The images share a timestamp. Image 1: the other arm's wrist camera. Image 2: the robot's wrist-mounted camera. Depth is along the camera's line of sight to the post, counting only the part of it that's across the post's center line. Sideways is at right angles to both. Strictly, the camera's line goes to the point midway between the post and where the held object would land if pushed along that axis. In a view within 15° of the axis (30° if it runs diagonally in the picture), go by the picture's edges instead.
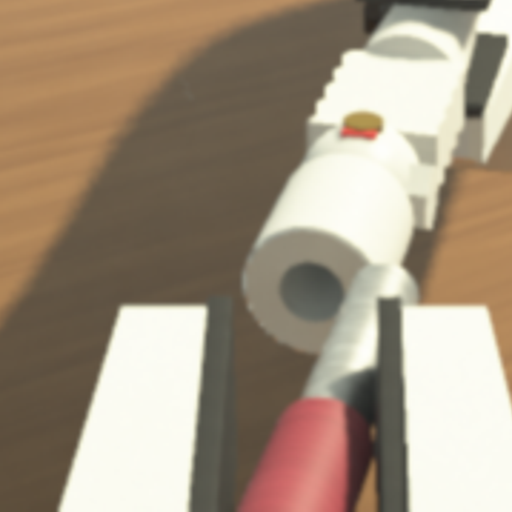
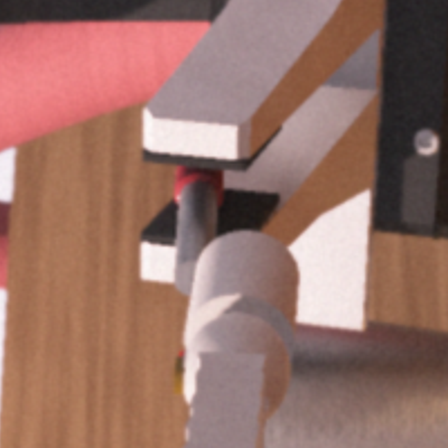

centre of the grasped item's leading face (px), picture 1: (311, 292)
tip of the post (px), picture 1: (384, 294)
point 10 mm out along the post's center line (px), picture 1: (407, 238)
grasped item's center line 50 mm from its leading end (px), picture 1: (421, 50)
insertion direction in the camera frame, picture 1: [-0.20, 0.22, -0.95]
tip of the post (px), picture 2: (194, 278)
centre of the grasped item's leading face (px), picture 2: (248, 274)
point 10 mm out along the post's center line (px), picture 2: (191, 323)
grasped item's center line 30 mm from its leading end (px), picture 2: (227, 440)
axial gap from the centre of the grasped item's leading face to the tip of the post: 11.8 mm
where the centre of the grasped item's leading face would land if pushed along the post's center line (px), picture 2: (248, 222)
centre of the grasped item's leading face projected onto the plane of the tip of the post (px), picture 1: (278, 361)
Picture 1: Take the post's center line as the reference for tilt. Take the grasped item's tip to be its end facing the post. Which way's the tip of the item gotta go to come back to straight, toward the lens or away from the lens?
Toward
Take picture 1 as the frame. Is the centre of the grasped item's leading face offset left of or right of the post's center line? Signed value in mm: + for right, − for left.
-5.2
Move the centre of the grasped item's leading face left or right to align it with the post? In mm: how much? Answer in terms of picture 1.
right, 5.2 mm
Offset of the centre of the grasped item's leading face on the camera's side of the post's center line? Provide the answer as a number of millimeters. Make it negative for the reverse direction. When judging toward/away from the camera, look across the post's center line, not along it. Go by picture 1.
-9.0
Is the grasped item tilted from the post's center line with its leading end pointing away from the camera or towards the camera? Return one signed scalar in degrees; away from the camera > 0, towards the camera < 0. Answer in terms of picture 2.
-1
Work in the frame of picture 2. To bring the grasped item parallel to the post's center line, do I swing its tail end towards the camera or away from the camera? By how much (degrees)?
towards, 1 degree
